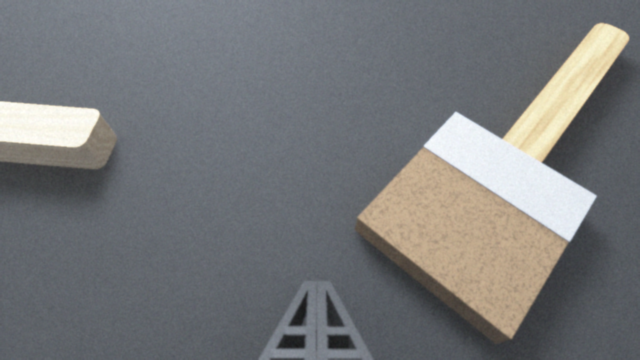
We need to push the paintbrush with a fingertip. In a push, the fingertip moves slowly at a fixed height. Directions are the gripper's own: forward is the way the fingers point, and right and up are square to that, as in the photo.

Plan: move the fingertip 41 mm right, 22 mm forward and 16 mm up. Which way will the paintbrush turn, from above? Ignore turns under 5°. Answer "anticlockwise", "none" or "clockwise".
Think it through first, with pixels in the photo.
The push goes from (316, 290) to (420, 222).
In the photo, it goes mostly right.
The center of mass is at (510, 165).
The push's line passes through the center of mass.
Pushing right, through the center of mass, slides it with almost no turn.
Answer: none
